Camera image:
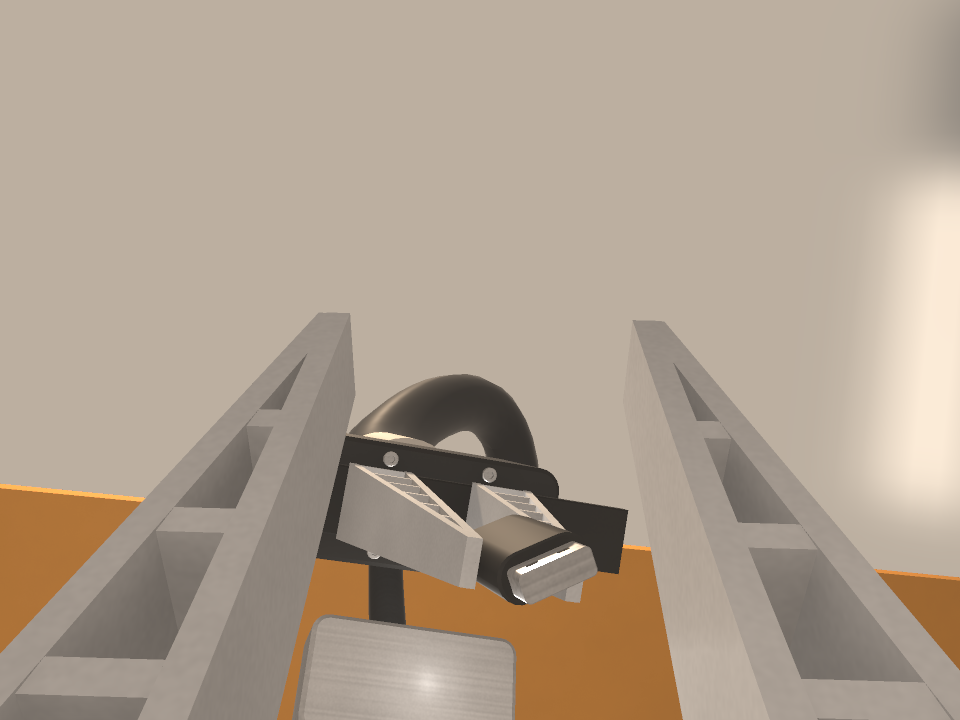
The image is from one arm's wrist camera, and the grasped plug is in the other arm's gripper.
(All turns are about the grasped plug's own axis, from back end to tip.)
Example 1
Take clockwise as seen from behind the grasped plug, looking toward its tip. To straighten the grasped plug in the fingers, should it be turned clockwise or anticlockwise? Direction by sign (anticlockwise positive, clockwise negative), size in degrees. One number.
29
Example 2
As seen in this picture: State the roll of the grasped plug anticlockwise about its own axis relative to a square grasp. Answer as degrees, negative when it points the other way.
29
